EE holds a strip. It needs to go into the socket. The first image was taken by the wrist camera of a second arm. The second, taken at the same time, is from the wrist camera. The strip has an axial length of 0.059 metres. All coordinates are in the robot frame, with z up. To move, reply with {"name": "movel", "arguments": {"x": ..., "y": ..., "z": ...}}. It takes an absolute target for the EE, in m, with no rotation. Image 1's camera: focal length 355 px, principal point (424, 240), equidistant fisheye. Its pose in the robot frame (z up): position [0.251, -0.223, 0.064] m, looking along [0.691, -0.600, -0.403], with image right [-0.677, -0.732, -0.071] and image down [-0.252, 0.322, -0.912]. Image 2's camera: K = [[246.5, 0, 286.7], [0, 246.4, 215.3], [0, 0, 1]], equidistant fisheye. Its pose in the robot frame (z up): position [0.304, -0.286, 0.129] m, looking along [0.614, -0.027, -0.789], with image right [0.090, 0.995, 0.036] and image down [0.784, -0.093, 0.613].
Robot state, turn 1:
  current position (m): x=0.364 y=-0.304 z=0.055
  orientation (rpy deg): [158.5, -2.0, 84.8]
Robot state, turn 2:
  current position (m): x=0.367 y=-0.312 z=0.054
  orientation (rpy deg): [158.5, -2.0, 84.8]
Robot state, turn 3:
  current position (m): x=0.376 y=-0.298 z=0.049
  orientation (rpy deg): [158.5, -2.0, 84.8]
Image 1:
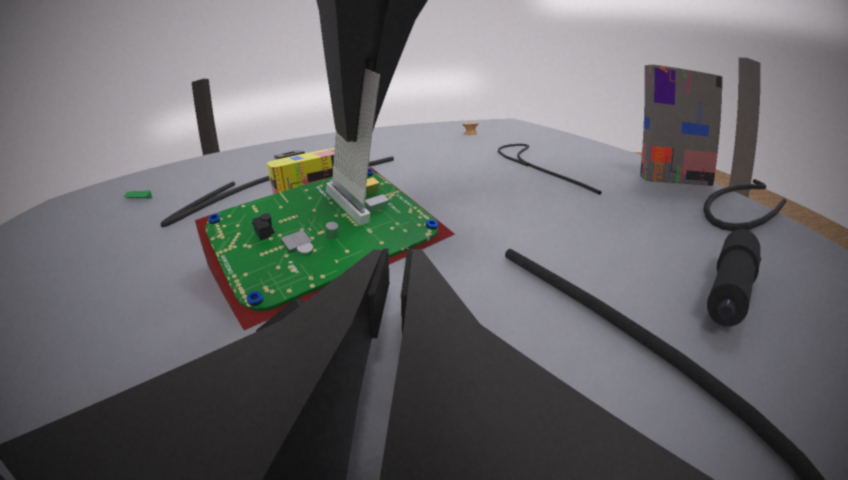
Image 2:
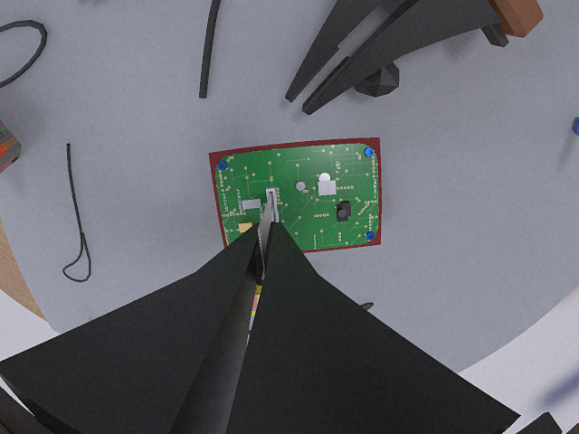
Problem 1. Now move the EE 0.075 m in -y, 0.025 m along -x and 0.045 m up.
{"name": "movel", "arguments": {"x": 0.351, "y": -0.373, "z": 0.094}}
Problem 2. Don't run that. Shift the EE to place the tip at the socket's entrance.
{"name": "movel", "arguments": {"x": 0.376, "y": -0.298, "z": 0.049}}
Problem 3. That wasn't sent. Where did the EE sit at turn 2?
x=0.367 y=-0.312 z=0.054
